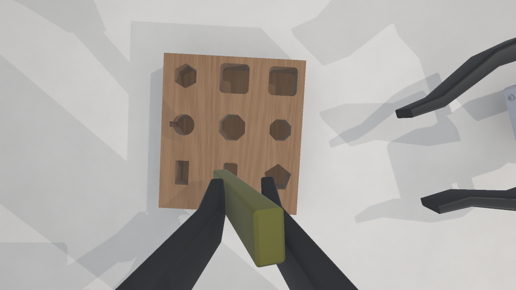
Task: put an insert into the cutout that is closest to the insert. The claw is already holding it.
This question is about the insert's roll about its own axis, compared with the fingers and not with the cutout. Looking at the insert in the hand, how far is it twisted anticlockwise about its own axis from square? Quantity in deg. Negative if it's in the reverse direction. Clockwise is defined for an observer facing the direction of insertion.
0.1
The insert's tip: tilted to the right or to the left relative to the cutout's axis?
left
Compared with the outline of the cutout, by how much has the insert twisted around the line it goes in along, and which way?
Anticlockwise, 5.2°.
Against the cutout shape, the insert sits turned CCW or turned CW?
CCW
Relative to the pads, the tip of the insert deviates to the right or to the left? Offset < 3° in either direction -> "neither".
left
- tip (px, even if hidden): (220, 182)
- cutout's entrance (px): (229, 175)
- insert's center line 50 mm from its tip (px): (236, 200)
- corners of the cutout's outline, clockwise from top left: (223, 162), (237, 163), (236, 187), (222, 186)
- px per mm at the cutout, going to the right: 1.3
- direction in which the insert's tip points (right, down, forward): [-0.29, -0.03, 0.96]
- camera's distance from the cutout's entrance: 20.1 cm
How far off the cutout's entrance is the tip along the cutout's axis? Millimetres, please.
Unclear when looking along the axis: probably 24 to 45 mm. A side view would settle it.
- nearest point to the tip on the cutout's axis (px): (225, 182)
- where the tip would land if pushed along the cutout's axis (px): (225, 175)
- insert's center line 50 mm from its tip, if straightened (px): (205, 203)
